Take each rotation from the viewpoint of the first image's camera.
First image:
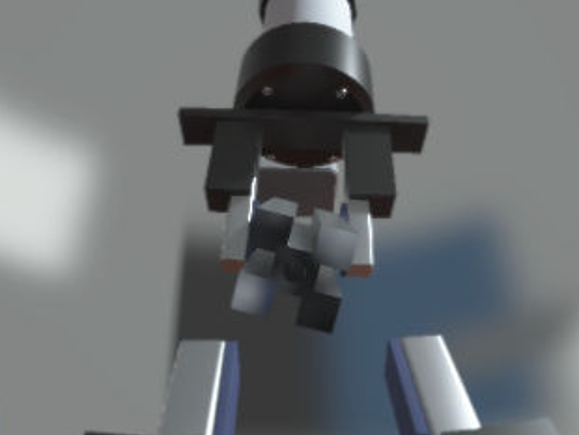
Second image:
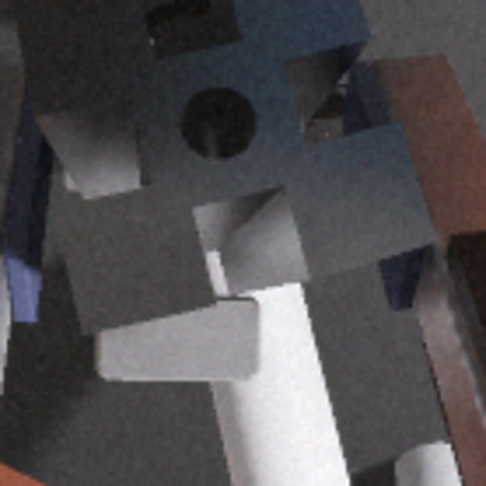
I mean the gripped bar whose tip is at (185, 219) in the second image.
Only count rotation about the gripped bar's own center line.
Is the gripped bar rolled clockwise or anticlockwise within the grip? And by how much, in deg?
Clockwise, 13 degrees
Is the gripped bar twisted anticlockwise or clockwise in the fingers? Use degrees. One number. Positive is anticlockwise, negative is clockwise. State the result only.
-13
